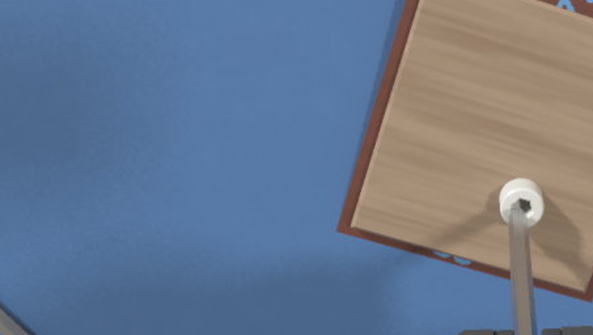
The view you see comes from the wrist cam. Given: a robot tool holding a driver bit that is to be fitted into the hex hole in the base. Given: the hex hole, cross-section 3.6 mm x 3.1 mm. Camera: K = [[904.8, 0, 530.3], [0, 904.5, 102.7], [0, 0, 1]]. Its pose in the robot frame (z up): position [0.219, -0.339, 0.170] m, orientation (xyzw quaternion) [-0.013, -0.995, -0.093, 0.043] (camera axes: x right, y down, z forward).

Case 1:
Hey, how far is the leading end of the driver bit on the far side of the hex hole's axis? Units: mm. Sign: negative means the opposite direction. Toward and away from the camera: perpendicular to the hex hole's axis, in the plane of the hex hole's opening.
1

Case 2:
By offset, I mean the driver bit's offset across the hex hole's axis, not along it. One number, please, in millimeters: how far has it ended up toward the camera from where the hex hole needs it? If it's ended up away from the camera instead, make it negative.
-1 mm

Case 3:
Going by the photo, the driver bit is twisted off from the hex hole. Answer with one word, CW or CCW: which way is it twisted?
CCW

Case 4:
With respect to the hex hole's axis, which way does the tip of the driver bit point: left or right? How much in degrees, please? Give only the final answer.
Right, 1°

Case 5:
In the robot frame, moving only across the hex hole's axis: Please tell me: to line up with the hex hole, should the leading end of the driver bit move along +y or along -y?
-y

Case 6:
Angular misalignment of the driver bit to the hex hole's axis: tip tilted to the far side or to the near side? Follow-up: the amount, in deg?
0°

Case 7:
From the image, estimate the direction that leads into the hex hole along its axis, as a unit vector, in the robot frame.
[-0.03, -0.09, -1.00]

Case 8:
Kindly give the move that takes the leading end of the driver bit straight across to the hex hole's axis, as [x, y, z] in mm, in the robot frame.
[-0.8, -0.8, 0.1]
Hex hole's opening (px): (522, 209)
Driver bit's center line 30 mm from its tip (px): (523, 301)
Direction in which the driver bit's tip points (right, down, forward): [-0.04, -0.27, 0.96]
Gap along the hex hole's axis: 1 mm
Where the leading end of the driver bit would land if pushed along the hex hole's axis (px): (517, 213)
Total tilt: 1°
